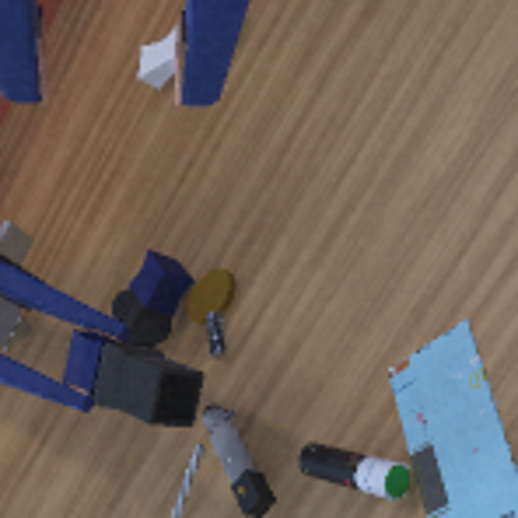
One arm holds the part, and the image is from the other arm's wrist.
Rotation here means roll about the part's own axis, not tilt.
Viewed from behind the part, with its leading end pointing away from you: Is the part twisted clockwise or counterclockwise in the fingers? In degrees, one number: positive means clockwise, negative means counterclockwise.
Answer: 20

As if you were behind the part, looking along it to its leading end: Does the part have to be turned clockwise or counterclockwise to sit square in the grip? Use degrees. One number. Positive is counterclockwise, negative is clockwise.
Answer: 20
